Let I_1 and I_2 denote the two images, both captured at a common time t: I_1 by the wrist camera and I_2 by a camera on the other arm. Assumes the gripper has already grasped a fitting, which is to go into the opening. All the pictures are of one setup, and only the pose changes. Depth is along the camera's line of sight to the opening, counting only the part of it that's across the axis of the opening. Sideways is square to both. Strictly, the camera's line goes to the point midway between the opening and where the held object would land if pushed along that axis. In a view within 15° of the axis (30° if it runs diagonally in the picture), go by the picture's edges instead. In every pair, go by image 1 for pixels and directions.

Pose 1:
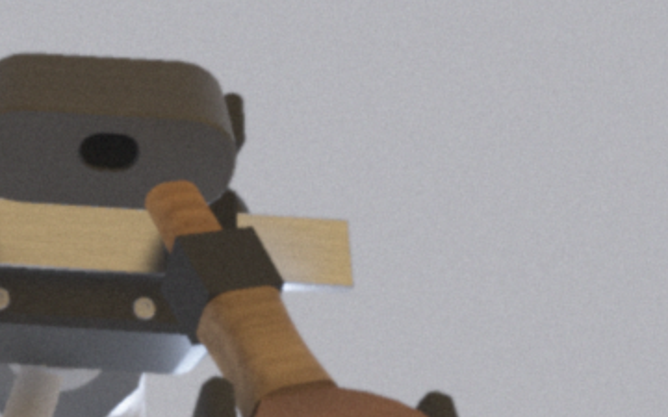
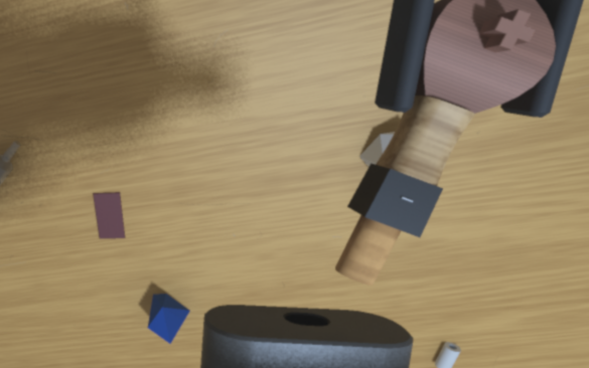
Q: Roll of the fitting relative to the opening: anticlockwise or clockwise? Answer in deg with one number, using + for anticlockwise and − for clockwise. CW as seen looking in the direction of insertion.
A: -3.1

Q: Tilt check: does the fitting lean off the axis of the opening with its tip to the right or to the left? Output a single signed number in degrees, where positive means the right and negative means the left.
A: -17.0

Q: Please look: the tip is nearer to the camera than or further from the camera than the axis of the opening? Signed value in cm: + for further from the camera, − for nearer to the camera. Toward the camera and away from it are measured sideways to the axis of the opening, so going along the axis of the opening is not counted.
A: 0.16

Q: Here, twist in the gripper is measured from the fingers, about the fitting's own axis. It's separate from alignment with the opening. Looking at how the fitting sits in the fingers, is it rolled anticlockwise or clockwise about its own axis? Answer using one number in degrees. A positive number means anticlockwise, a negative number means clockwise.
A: -3.6
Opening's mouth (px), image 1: [109, 152]
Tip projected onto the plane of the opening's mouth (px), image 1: [165, 156]

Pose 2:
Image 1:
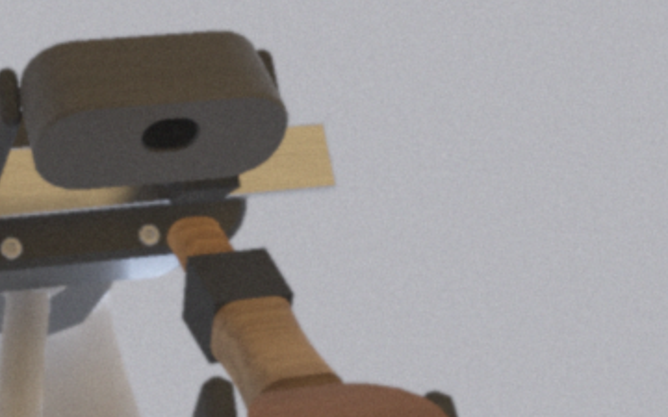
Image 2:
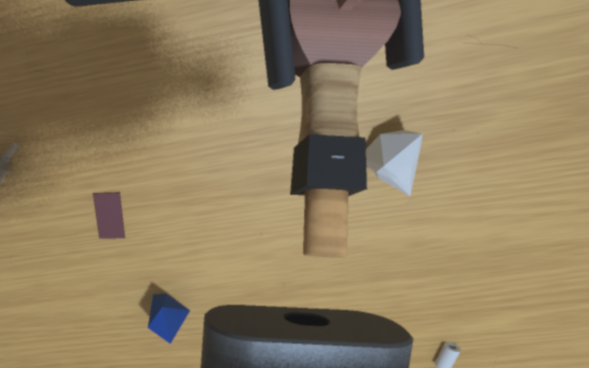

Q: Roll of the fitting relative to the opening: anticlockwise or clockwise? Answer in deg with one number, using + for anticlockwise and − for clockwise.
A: 0.0

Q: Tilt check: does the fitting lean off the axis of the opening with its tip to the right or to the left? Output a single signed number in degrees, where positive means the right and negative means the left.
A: -7.3

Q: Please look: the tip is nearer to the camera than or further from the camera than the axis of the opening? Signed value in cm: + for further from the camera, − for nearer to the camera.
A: 0.54

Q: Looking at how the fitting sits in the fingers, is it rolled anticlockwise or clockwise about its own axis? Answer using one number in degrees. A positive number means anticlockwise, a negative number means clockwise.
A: 3.5
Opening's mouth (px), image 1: [170, 135]
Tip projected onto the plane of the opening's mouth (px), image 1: [166, 161]

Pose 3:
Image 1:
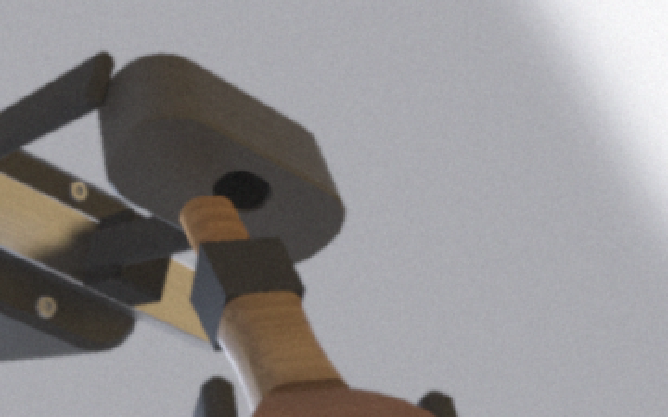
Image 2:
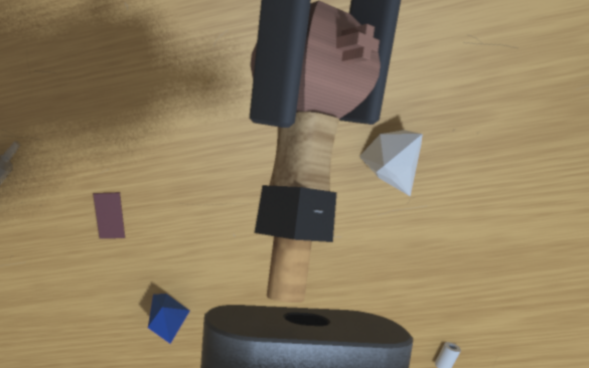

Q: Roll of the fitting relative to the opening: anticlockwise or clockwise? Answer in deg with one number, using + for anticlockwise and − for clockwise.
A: 31.7

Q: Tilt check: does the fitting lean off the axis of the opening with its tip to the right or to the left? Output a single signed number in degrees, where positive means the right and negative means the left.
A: -8.4

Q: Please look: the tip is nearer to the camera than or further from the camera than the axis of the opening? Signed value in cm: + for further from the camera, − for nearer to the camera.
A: -0.27

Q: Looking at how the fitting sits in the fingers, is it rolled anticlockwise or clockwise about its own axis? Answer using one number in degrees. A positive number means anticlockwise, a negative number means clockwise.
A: 0.7
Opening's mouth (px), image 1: [242, 191]
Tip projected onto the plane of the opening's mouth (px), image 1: [200, 188]
